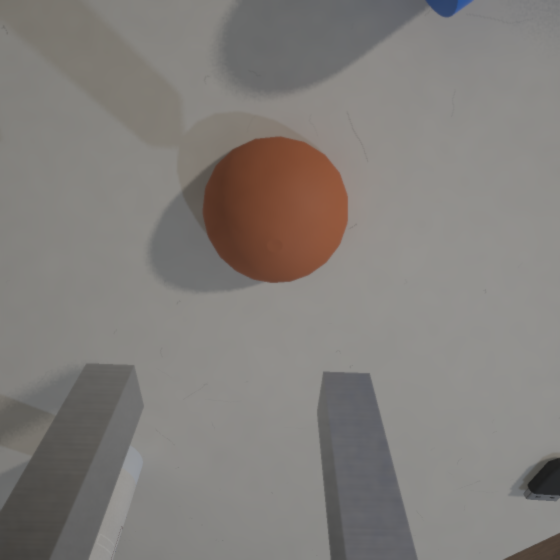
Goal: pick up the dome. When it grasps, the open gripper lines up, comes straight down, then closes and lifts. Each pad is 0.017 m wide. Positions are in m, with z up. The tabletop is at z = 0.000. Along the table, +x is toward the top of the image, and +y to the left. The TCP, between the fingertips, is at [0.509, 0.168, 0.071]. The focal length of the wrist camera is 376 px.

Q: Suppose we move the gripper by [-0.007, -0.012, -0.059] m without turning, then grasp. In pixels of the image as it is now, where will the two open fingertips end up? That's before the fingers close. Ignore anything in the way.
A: [216, 286] and [336, 290]

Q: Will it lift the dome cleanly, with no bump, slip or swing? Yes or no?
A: No

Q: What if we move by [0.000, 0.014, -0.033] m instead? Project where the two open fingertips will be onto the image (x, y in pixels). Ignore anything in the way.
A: [129, 311] and [272, 317]

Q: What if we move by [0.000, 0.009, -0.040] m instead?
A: [147, 299] and [284, 304]

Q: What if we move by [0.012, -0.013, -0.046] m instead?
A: [209, 262] and [347, 268]

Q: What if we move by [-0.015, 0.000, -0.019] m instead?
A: [166, 372] and [312, 377]

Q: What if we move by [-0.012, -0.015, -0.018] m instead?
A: [209, 368] and [358, 373]

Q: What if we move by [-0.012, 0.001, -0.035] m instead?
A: [174, 332] and [308, 337]

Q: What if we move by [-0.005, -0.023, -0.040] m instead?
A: [236, 310] and [370, 316]
